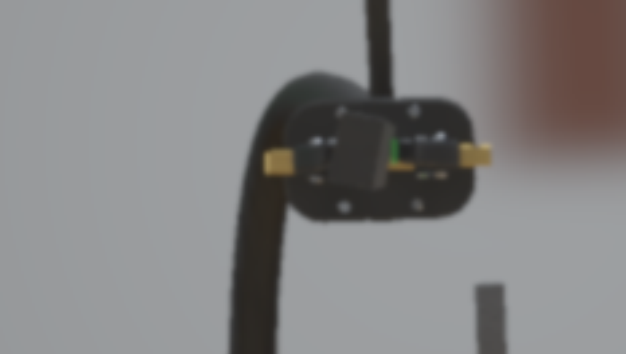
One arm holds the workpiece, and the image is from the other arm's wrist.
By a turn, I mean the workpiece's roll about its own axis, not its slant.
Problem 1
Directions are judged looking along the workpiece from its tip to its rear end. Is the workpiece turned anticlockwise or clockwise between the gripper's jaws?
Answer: Clockwise
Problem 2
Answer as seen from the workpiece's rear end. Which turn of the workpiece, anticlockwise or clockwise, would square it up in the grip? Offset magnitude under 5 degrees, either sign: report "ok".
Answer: Clockwise
